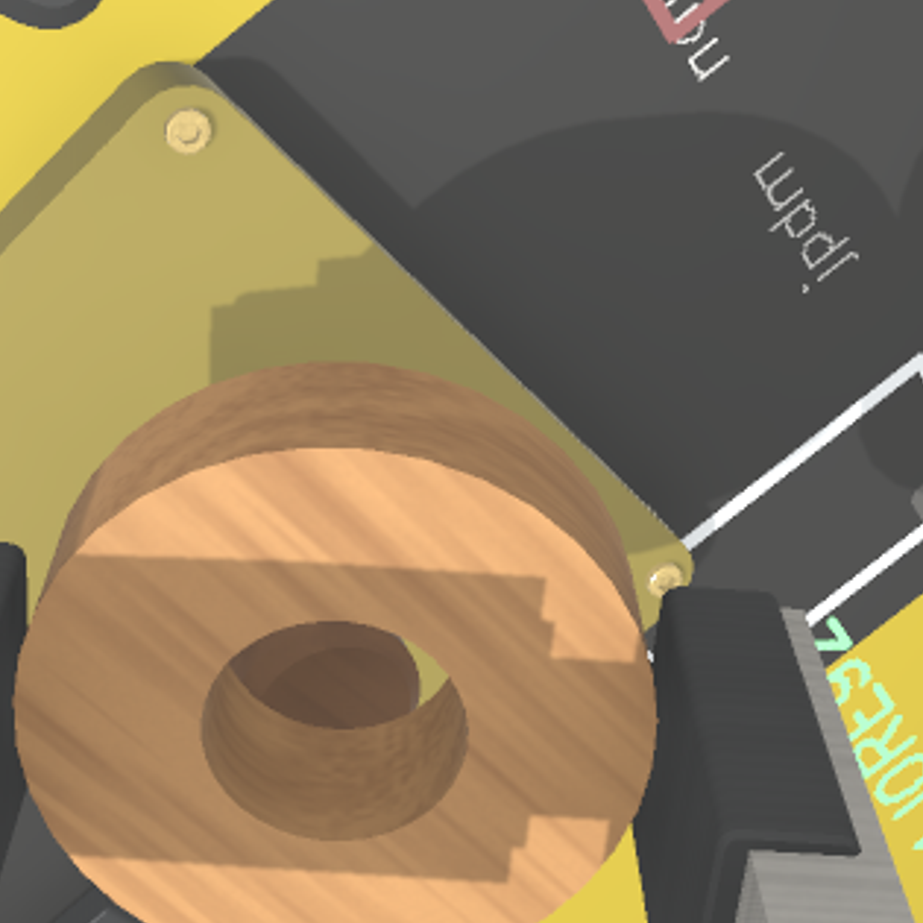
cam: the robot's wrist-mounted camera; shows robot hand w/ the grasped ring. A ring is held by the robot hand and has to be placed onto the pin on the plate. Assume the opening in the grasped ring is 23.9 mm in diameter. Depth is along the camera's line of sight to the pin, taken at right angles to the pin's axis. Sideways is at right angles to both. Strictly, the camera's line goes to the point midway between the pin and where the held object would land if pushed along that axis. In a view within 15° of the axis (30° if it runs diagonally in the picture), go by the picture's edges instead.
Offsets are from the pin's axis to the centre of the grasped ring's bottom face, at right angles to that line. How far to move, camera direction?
19.8 mm away from the camera.
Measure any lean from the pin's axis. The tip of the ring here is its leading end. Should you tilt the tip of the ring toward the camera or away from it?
toward
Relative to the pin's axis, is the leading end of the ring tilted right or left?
right
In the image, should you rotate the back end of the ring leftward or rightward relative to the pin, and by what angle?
Rightward, 17°
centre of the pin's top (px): [332, 716]
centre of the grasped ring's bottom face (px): [341, 628]
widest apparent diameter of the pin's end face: 166 px
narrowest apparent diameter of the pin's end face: 126 px
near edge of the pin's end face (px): [300, 659]
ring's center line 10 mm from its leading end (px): [337, 686]
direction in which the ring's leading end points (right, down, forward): [0.02, -0.47, 0.88]
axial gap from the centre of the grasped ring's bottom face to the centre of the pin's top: 12.6 mm
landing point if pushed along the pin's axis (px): [304, 563]
